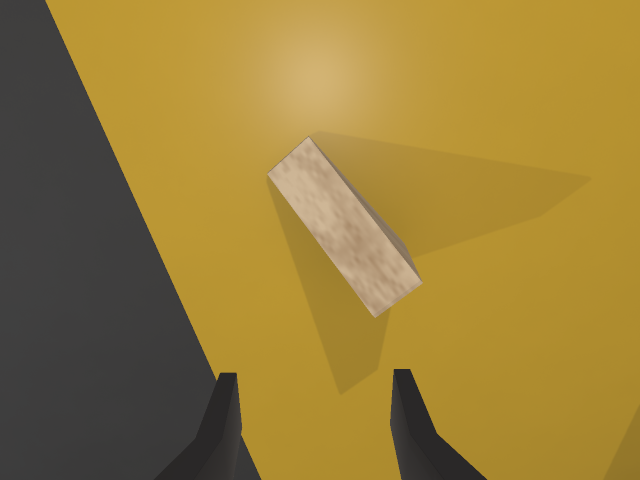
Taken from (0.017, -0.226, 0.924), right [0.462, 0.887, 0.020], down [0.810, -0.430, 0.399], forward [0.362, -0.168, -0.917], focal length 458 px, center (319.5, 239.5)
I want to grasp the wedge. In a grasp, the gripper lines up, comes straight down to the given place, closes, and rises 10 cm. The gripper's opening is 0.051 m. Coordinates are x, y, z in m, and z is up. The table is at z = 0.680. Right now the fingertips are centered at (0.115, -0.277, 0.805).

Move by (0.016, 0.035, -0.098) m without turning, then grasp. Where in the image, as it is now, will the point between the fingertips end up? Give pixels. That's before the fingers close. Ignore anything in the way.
(386, 262)

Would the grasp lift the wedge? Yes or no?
No

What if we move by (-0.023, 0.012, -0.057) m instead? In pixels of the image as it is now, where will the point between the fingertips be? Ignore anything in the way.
(312, 255)

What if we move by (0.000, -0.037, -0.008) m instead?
(226, 421)

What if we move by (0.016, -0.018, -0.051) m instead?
(295, 359)
